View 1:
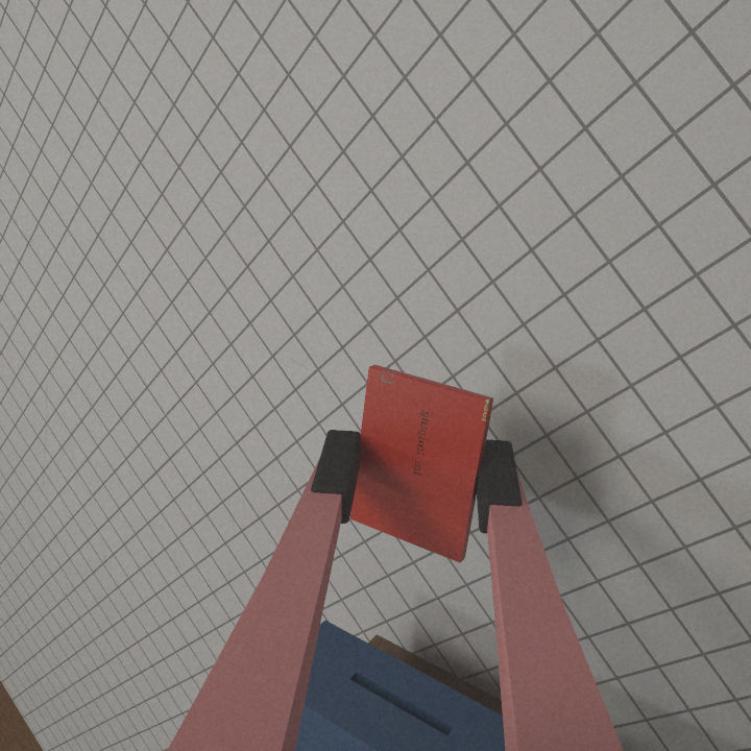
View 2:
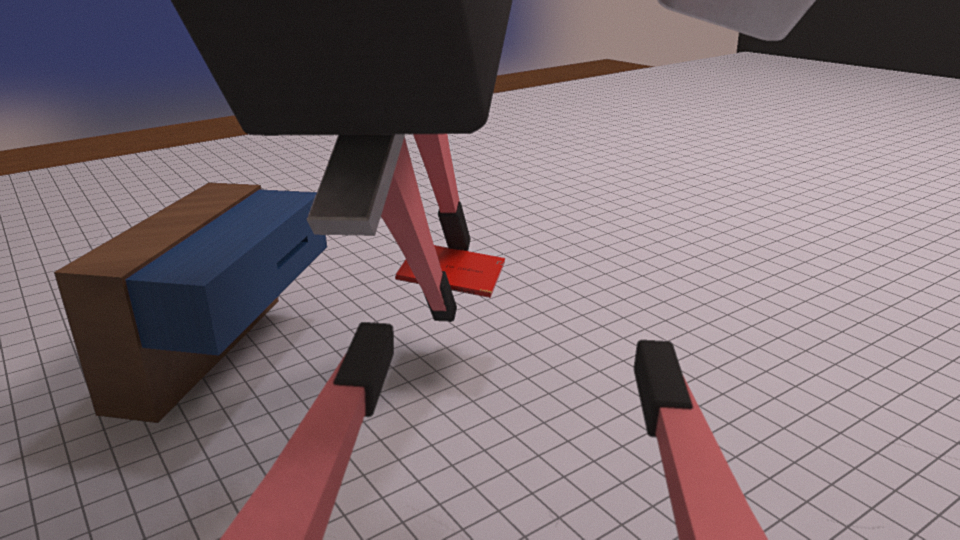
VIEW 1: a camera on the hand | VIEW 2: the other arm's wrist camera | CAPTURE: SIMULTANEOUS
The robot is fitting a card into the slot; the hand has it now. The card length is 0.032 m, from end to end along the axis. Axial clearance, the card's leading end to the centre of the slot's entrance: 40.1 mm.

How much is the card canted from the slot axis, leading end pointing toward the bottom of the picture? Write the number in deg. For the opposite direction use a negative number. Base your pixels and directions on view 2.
-7

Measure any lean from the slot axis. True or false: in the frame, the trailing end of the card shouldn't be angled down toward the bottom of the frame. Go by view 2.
True

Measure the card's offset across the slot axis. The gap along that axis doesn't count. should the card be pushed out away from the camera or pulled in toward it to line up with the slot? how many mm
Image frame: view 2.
pulled in toward the camera, 2.6 mm

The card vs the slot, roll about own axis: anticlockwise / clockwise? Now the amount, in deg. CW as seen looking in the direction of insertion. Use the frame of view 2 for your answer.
anticlockwise, 4 degrees

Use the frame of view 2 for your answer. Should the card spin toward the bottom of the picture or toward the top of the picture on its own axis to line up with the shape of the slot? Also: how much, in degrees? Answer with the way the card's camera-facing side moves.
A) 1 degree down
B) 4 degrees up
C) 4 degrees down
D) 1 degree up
B

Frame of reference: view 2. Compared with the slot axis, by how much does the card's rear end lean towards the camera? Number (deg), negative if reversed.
-3

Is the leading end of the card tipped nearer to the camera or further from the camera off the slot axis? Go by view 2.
nearer

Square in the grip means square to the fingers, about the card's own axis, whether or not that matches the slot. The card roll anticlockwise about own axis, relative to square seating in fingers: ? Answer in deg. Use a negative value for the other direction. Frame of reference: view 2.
-25
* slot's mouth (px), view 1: (399, 702)
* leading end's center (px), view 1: (405, 538)
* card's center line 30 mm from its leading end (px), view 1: (427, 391)
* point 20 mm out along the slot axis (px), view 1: (405, 628)
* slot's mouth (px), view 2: (293, 252)
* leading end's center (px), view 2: (406, 259)
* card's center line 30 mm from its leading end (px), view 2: (492, 276)
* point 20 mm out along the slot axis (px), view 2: (347, 255)
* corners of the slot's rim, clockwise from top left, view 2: (276, 263), (307, 235), (308, 242), (277, 270)
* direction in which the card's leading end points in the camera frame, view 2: [-0.97, -0.18, 0.15]
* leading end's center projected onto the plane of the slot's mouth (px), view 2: (296, 252)
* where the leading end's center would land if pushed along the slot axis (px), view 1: (393, 693)
